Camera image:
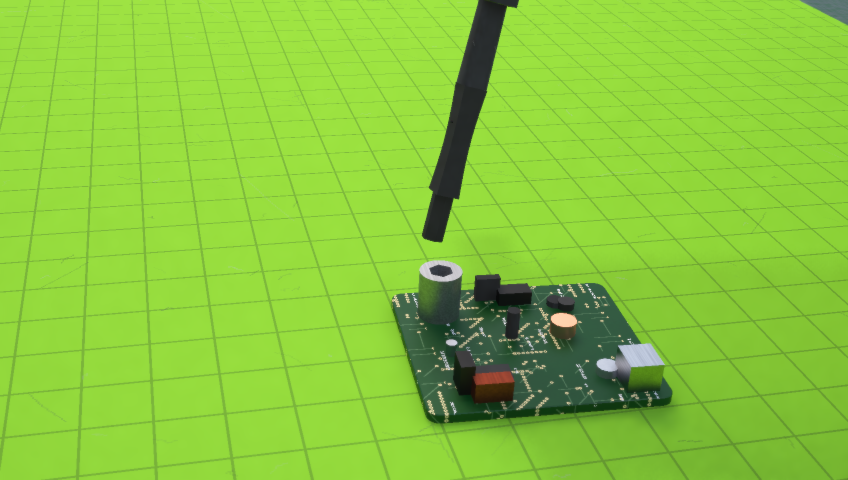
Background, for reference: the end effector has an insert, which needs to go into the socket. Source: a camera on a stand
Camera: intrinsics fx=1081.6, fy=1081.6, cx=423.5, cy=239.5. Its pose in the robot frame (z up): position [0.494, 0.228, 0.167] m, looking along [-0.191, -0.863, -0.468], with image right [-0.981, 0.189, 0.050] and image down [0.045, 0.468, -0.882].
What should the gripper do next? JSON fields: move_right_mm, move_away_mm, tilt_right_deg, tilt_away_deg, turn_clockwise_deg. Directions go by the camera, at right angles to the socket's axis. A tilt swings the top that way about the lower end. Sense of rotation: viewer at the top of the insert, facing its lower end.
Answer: {"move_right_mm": 3.2, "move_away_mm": 2.3, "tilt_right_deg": -11, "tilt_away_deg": -17, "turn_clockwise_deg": 1}

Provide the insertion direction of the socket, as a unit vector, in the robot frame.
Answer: [0.00, 0.00, -1.00]

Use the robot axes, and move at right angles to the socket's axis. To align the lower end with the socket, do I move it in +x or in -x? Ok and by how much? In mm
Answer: -x, 3.6 mm

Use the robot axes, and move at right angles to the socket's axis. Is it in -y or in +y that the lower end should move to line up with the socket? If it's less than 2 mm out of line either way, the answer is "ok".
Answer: ok
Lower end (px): x=431, y=239
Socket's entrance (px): x=441, y=270
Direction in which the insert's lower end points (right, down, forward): [-0.24, 0.95, 0.19]
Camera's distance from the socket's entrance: 31.1 cm
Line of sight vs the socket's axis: 61 deg
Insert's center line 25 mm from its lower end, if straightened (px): x=436, y=157
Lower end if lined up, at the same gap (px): x=443, y=236
